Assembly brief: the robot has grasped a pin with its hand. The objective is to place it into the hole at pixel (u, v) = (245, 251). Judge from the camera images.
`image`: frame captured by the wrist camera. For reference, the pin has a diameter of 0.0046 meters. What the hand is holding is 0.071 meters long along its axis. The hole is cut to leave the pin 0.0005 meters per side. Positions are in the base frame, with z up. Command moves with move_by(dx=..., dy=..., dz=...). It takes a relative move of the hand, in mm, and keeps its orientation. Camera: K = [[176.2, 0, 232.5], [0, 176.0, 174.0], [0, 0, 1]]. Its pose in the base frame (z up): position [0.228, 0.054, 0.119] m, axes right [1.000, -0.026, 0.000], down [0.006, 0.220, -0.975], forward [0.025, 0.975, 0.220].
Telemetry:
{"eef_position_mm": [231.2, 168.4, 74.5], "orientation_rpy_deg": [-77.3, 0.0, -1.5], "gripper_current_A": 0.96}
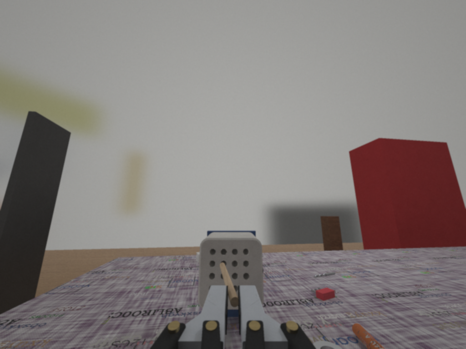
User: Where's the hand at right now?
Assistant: [231.2, 168.4, 74.5]
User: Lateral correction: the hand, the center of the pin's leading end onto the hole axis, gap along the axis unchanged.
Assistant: move_by(dx=22.1, dy=-0.6, dz=9.2)
